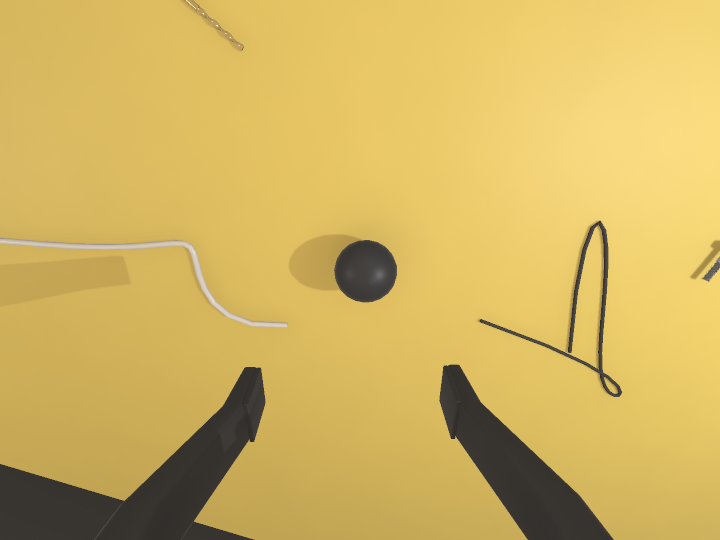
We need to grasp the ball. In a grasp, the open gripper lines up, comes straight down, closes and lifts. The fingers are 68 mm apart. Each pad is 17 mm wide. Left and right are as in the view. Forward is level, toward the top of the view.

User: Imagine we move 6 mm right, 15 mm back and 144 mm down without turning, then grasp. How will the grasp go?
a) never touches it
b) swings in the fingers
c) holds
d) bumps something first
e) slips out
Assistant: c

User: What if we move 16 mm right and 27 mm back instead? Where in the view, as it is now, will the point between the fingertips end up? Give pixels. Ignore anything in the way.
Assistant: [392, 433]

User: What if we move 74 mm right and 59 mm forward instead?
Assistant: [583, 234]

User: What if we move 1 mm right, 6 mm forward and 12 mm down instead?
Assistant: [356, 351]

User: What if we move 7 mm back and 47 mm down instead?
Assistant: [352, 331]
